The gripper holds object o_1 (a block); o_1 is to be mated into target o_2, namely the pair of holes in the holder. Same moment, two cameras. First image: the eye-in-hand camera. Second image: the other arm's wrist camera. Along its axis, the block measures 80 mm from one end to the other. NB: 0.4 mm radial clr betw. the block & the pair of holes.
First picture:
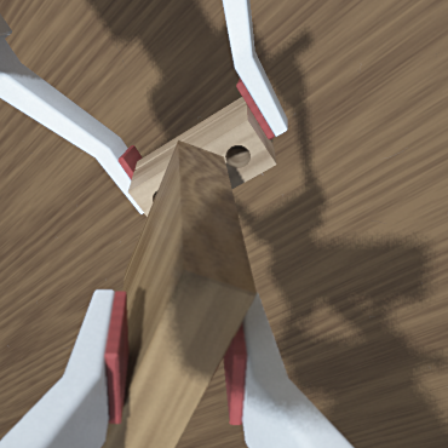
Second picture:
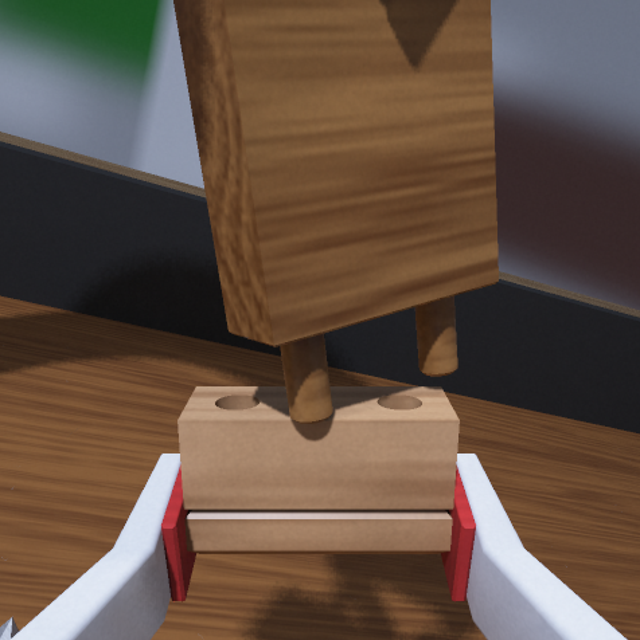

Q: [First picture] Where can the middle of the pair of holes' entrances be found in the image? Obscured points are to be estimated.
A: (200, 178)

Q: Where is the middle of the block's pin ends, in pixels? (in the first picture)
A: (172, 195)

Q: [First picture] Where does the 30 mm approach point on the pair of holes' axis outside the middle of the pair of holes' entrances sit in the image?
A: (194, 231)

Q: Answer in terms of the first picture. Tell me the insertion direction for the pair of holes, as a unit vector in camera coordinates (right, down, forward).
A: [0.09, -0.51, 0.86]

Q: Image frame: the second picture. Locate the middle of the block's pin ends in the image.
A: (379, 392)

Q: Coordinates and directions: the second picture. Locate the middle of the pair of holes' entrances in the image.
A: (318, 402)

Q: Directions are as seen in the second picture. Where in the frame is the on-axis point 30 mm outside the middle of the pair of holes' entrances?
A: (318, 208)

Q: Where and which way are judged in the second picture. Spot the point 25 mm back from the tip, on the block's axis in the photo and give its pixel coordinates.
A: (364, 232)

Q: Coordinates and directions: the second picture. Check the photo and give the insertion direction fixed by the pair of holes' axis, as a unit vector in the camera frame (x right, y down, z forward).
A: [0.00, 0.95, 0.32]

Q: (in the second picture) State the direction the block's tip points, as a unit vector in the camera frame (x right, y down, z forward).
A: [0.12, 0.94, 0.32]

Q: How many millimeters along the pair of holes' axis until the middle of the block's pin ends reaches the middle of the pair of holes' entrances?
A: 1.7 mm

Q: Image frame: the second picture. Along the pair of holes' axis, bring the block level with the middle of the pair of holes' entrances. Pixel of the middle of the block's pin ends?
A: (378, 403)

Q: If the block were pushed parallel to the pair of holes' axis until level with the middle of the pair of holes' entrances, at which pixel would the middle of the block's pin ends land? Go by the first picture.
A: (172, 193)

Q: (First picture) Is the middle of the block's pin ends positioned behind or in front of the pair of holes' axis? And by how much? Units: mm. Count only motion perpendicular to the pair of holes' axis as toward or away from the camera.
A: 6.1 mm behind

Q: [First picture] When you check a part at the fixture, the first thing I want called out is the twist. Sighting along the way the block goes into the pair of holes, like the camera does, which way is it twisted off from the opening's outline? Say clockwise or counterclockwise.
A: counterclockwise

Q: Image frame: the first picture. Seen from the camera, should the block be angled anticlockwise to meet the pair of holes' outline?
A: No

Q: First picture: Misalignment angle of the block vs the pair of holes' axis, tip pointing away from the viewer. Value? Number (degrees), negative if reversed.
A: 5

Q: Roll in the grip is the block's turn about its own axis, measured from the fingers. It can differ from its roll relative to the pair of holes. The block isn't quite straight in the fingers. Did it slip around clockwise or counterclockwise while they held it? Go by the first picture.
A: It slipped around clockwise, 21 degrees.

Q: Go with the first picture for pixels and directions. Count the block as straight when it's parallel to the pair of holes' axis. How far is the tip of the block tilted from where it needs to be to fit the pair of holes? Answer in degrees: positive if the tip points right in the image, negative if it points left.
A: -5°

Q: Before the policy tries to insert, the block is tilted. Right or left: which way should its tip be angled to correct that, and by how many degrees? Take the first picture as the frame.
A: Right, 5 degrees

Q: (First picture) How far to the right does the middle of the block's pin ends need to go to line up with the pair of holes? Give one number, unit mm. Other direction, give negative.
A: 7.4

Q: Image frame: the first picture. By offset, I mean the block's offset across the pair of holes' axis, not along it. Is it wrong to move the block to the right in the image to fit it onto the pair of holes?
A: No
